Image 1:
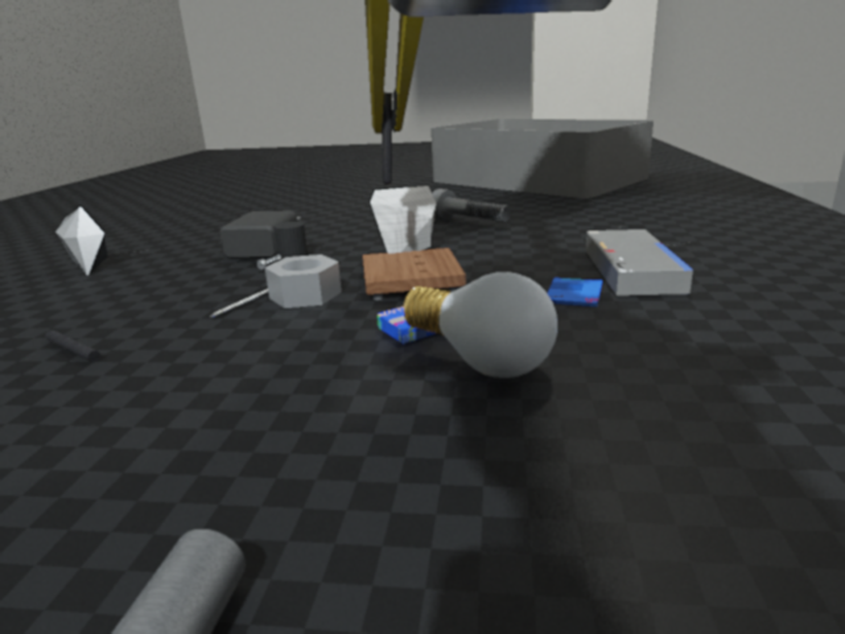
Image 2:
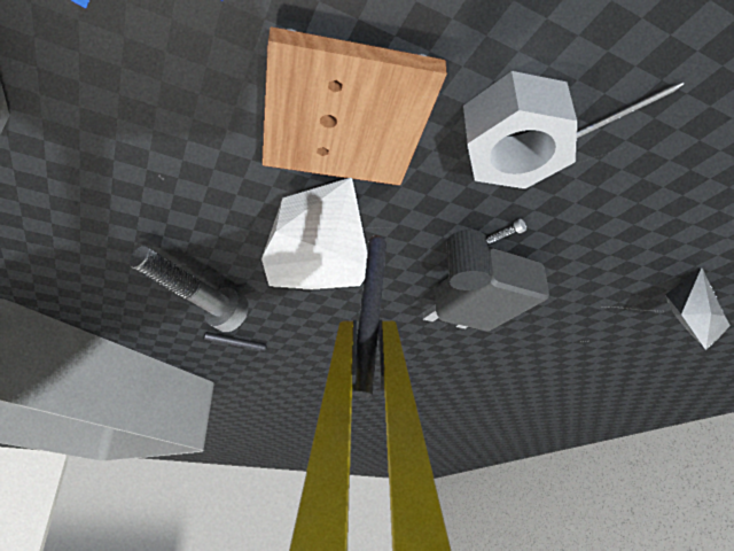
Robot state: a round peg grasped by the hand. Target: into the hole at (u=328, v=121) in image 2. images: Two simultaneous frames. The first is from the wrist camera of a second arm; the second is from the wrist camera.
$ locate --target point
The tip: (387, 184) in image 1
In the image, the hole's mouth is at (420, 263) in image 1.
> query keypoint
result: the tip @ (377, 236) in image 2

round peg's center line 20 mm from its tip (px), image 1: (387, 143)
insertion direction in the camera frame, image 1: [0.05, 0.92, 0.38]
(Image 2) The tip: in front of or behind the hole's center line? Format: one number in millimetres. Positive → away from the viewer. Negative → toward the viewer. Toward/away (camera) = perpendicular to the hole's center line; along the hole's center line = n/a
-1.2
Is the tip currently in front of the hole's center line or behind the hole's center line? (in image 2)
in front
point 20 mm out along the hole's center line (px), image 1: (418, 226)
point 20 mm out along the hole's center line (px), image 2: (325, 170)
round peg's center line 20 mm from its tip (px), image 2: (370, 304)
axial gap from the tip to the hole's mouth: 43.2 mm
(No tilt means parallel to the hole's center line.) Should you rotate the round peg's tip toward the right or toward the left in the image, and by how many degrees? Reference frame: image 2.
Toward the left, 5°
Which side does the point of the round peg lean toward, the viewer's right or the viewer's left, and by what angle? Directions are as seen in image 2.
The viewer's right, 5°
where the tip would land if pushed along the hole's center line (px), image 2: (377, 120)
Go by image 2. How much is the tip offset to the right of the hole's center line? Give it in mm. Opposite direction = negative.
+15.4
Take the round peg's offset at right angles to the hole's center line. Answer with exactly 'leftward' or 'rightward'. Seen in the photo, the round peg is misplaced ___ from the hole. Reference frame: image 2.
rightward
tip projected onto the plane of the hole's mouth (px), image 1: (393, 267)
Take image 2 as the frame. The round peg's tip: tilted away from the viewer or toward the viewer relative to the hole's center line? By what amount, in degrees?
2° toward
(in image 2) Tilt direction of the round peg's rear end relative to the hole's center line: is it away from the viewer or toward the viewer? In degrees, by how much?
2° away
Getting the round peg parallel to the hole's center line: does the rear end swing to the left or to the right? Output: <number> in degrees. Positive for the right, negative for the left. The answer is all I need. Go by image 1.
-4
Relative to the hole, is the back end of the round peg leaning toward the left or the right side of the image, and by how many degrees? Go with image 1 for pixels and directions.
Toward the right side, 4 degrees
